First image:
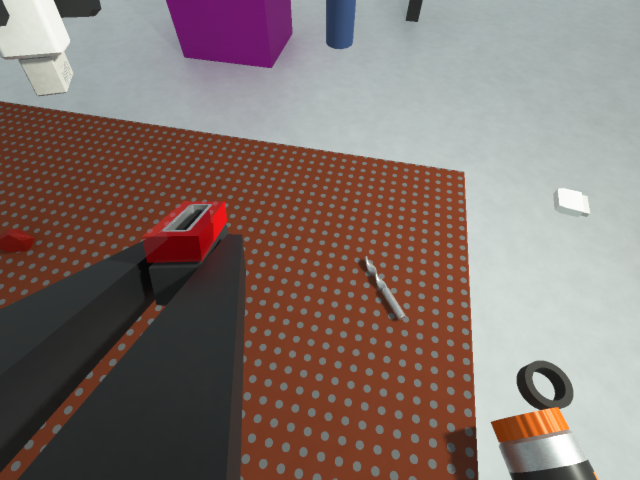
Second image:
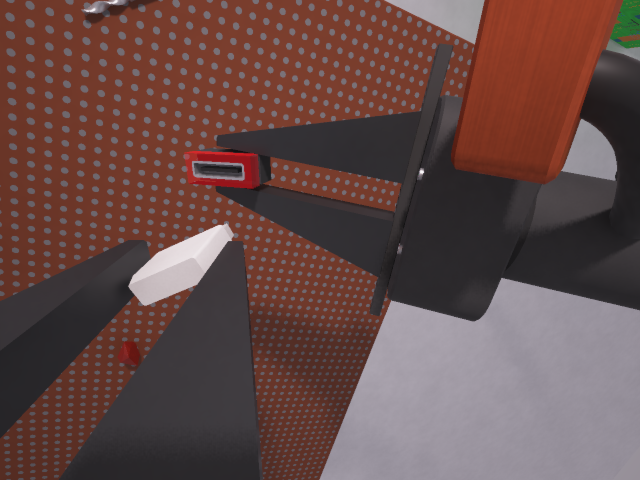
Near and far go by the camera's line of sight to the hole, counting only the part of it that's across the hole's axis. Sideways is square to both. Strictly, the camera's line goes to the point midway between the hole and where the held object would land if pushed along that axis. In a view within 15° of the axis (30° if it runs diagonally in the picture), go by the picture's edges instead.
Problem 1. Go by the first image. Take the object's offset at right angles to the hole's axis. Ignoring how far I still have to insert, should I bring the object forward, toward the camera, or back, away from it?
I should bring it back.

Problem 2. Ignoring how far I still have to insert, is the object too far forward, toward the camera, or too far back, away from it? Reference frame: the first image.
It's too far forward.

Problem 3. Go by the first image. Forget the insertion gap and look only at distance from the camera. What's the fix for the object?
Move it away from the camera.

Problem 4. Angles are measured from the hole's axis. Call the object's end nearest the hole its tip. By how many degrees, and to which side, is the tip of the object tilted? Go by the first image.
9° to the right

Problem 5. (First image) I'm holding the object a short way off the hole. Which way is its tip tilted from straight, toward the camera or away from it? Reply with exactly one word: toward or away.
away

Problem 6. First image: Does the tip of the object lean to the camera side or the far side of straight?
It leans to the far side, by 12°.

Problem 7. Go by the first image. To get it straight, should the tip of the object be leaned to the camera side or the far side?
Lean it 12° to the camera side.

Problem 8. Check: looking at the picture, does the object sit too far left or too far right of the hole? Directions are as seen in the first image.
Too far left

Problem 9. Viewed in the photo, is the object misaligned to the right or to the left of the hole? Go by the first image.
Left
